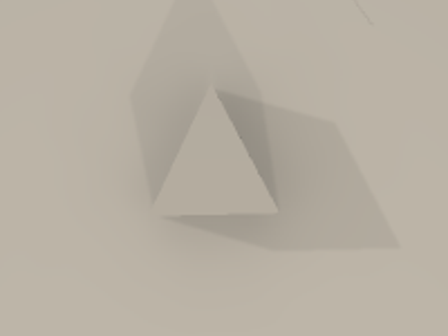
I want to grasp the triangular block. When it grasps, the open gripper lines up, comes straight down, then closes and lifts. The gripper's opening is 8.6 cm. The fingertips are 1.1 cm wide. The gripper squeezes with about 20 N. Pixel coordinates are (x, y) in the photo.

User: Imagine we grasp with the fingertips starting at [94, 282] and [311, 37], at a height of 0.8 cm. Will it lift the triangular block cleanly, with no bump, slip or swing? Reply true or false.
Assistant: true
